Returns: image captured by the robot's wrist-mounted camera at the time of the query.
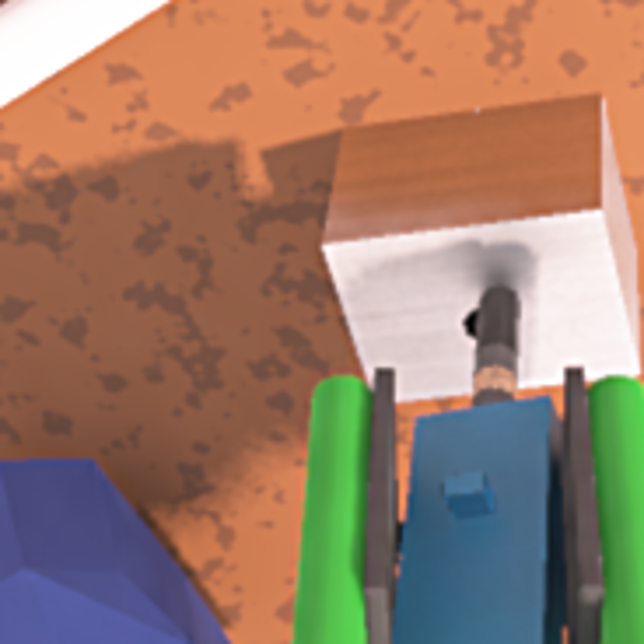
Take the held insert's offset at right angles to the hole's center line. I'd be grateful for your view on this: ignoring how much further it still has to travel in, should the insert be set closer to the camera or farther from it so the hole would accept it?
farther
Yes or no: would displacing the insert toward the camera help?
No
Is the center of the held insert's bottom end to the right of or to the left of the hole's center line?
right
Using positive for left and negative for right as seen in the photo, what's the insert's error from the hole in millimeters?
-1.0 mm
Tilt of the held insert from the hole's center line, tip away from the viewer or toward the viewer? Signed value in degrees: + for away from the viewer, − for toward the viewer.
-2.2
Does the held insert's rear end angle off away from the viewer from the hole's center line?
yes
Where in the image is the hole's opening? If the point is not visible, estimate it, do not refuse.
[487, 325]
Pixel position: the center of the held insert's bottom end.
[500, 299]
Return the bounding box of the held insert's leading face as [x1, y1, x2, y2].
[479, 284, 520, 314]
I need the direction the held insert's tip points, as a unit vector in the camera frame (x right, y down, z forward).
[0.06, -0.57, 0.82]
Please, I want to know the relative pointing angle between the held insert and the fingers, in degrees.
5.4 deg
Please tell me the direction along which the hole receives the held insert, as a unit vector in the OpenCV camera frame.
[0.06, -0.53, 0.84]
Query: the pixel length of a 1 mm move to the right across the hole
11.2
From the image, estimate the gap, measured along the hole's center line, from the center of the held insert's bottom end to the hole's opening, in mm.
0.2 mm
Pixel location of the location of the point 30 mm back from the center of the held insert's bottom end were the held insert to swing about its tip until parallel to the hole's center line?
[482, 583]
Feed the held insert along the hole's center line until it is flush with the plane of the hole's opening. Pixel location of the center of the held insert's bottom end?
[500, 297]
